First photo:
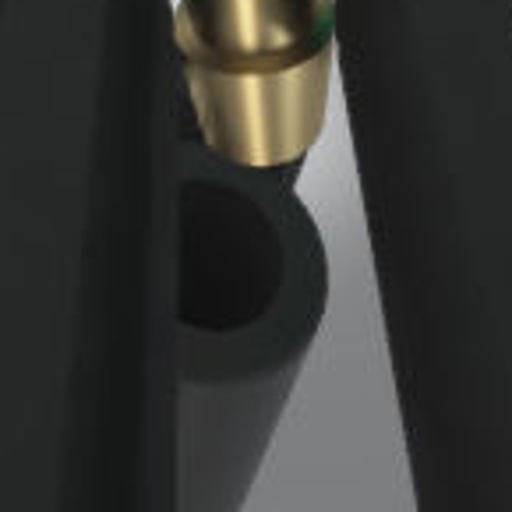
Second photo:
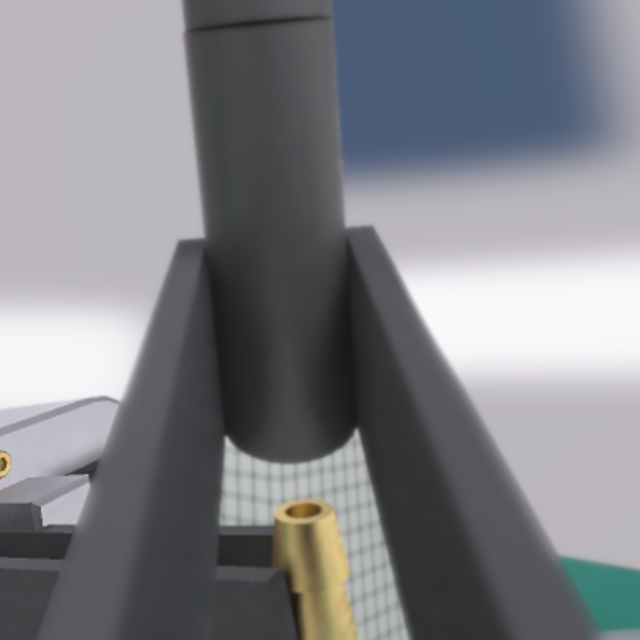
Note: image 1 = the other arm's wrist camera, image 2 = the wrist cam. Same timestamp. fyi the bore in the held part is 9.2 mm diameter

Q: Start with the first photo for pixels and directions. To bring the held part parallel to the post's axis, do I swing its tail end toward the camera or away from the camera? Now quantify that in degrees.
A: toward, 12 deg

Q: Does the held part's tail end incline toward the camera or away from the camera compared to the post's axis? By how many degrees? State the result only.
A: away, 12 deg

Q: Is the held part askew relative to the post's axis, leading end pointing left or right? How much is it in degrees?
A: right, 16 deg

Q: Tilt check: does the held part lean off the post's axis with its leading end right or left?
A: right

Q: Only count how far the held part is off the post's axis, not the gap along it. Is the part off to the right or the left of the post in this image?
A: The left

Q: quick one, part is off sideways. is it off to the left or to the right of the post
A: to the left
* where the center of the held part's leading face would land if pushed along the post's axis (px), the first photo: [192, 100]
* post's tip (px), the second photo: [303, 510]
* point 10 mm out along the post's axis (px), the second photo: [292, 419]
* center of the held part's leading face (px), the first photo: [207, 251]
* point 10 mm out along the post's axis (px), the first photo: [274, 259]
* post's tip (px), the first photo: [262, 117]

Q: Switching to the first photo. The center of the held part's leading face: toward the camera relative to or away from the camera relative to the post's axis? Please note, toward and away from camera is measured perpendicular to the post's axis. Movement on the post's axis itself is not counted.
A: away
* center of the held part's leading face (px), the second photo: [290, 422]
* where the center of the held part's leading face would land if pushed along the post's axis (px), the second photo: [302, 526]
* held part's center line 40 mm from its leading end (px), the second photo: [260, 60]
